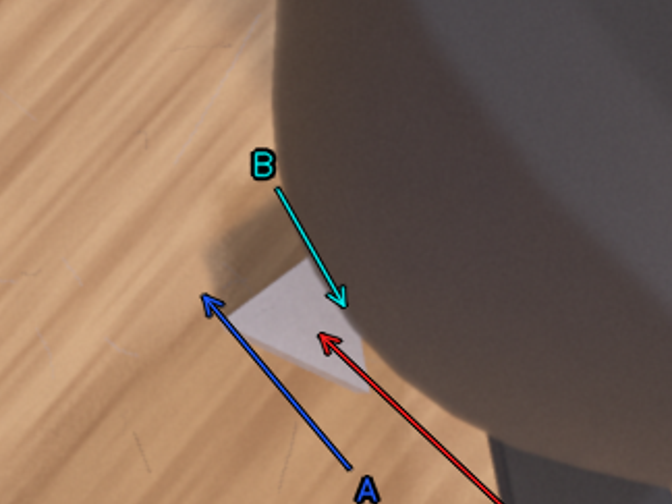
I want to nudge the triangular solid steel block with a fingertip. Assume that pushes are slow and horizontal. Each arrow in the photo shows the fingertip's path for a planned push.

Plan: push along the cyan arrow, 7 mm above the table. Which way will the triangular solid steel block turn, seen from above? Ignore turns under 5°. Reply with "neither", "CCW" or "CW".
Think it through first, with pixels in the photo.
The push goes from (277, 189) to (343, 305).
In the photo, it goes mostly down.
The center of mass is at (307, 319).
The push's line passes right of the center of mass.
Pushing down, right of the center of mass, turns it clockwise.
Answer: CW
